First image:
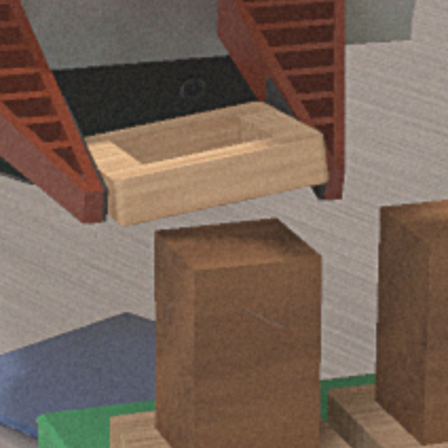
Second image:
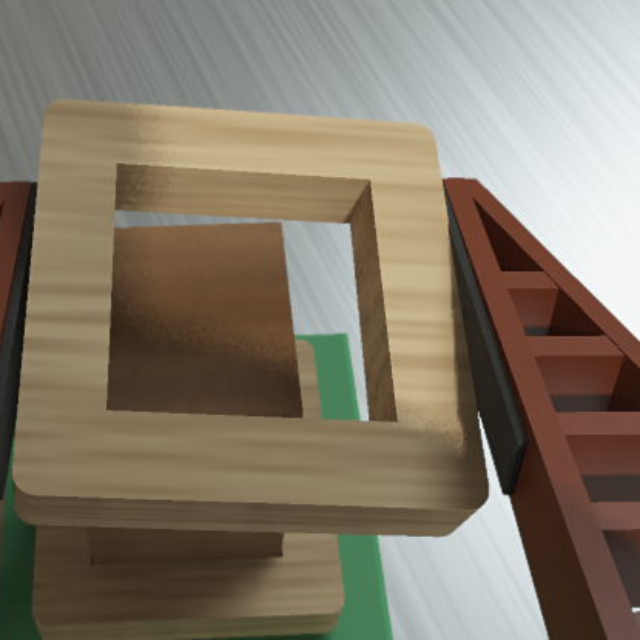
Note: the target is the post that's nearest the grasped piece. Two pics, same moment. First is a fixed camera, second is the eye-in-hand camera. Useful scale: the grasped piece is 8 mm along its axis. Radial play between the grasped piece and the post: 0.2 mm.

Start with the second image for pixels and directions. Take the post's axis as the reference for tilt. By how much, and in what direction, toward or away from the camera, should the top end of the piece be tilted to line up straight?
5° away from the camera
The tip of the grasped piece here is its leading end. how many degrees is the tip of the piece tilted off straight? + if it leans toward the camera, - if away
-5°
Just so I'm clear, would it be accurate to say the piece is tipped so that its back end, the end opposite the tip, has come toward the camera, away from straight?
Yes
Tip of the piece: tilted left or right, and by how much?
Left by 7°
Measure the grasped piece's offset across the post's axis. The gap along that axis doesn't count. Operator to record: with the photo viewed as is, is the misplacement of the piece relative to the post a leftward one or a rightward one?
Rightward
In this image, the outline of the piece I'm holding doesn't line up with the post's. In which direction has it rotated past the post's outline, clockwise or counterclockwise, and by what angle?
Clockwise, 2°.
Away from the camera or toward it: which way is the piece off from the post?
toward
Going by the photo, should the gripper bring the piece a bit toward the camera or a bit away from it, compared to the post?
A bit away from the camera, 7 mm.
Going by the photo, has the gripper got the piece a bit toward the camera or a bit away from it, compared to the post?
A bit toward the camera, 7 mm.
